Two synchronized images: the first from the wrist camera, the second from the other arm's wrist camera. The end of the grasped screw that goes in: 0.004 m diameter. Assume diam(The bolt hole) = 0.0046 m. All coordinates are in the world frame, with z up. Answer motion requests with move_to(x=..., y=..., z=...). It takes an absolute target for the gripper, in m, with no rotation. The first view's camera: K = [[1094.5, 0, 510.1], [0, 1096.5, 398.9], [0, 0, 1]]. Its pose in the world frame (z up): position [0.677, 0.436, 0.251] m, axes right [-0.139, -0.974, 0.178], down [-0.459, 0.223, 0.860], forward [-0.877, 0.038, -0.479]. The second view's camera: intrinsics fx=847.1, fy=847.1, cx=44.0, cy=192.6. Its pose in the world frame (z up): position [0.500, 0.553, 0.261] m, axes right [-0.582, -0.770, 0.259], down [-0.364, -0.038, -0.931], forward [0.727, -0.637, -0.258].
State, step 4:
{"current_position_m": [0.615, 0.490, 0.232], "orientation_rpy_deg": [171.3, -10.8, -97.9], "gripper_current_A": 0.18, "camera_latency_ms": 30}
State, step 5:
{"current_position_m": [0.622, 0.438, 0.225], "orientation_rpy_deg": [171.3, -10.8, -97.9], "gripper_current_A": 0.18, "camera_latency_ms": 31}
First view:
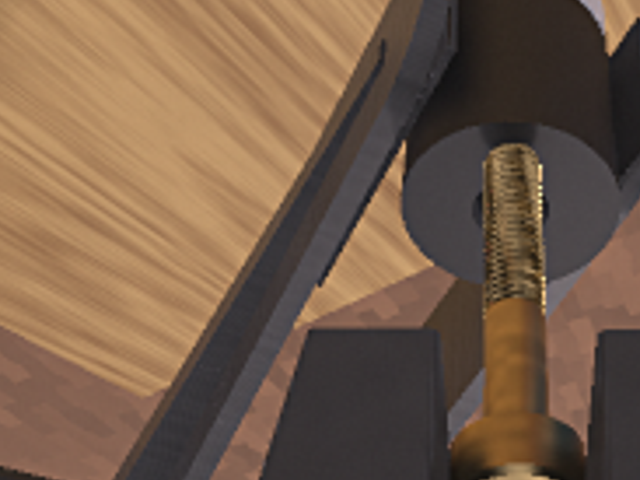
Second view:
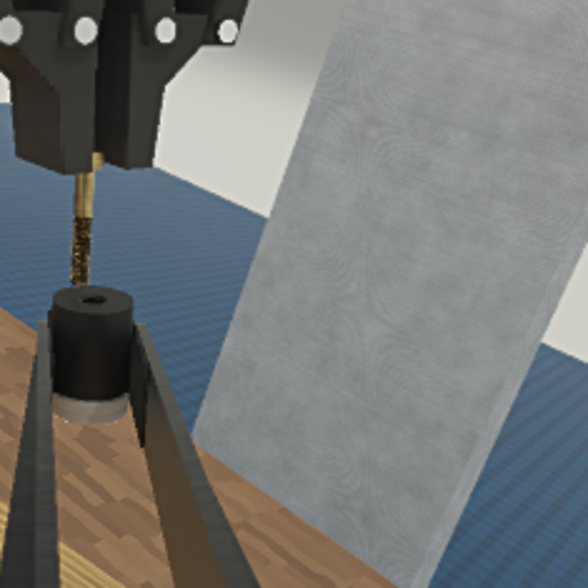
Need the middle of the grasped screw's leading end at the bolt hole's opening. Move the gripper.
move_to(x=0.616, y=0.439, z=0.224)
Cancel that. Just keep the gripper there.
move_to(x=0.622, y=0.438, z=0.225)
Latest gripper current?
0.18 A
